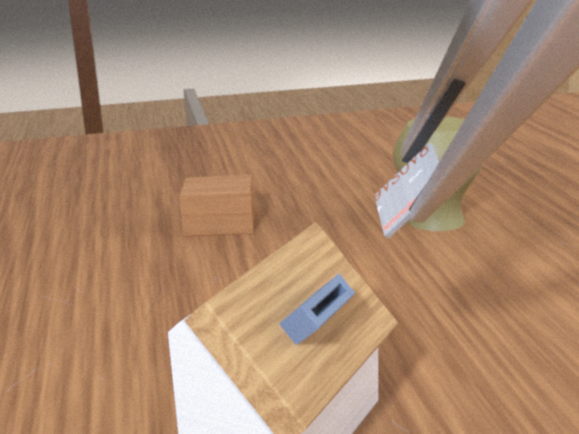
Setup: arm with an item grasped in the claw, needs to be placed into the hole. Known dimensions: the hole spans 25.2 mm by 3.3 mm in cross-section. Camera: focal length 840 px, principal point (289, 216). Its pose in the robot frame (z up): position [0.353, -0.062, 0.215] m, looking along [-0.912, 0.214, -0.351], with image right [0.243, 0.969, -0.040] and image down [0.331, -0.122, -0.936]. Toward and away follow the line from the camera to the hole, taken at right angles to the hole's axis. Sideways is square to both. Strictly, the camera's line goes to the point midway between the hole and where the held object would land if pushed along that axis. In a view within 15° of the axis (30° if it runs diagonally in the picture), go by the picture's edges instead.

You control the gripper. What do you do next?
Swing the item's rear end 4.0° toward the bottom of the picture and 5.8° nearer to the camera, pivoting on its leading end. Roll it 38.1° clockwise, as seen from its rear end. Shift the item 13 mm toward the bottom of the picture and 27 mm nearer to the camera. Then slide it straight in.
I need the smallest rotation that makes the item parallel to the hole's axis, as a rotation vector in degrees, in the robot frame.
[0, 6, -4]
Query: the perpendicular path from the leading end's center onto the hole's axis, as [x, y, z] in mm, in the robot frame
[25.5, -12.4, -8.9]
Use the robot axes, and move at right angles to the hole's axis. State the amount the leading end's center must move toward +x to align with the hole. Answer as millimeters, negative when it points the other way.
+26
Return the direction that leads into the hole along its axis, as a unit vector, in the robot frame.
[-0.50, -0.53, -0.68]
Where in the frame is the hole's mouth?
(329, 299)
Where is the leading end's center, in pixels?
(381, 216)
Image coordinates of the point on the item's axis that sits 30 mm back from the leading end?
(434, 166)
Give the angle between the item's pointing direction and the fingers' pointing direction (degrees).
19.1°
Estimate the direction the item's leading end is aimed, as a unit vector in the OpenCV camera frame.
[-0.61, 0.62, 0.49]
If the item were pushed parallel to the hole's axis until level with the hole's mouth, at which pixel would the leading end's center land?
(340, 249)
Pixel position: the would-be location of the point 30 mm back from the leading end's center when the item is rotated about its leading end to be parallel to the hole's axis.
(435, 172)
